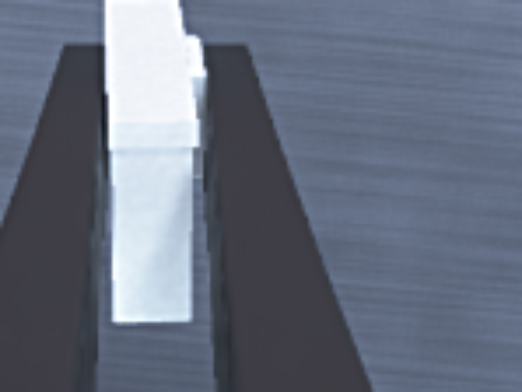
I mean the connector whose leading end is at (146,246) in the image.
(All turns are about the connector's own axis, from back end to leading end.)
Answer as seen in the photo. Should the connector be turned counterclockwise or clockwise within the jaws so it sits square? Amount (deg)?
3° clockwise
